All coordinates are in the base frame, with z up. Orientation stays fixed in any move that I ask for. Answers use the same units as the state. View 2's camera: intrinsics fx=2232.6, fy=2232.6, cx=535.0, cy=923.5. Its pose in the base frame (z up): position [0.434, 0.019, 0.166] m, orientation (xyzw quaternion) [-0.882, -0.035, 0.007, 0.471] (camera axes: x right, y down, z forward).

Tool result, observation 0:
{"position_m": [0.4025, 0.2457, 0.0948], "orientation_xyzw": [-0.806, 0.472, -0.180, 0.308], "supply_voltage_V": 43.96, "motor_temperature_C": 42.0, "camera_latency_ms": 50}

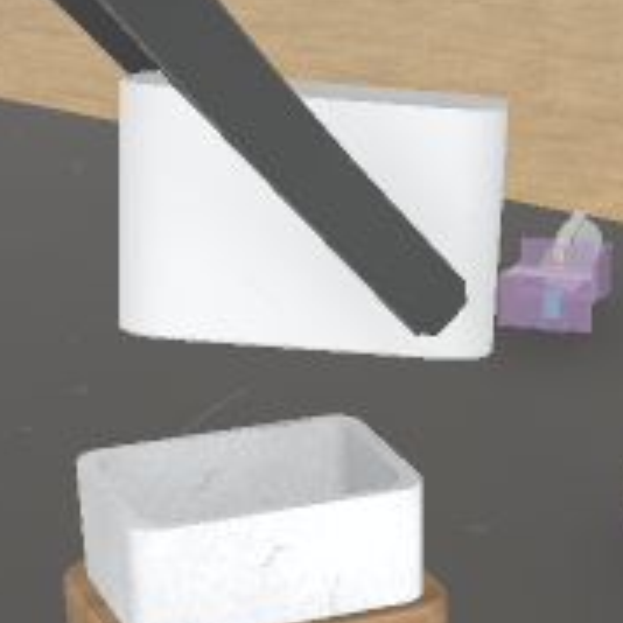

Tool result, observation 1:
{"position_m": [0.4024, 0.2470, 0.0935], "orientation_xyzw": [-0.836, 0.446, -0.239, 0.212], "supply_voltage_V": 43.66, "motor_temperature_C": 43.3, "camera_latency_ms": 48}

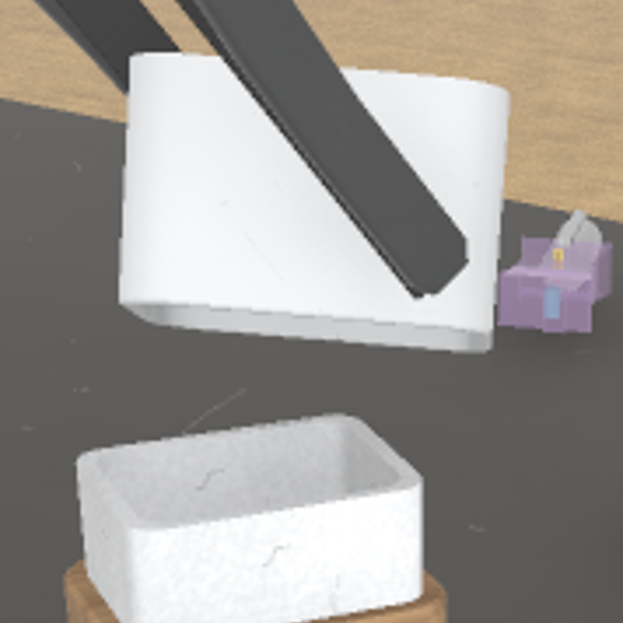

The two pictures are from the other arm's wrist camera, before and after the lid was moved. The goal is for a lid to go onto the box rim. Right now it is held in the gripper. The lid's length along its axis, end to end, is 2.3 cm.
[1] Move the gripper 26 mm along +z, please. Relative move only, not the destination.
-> [0.0000, 0.0000, 0.0260]
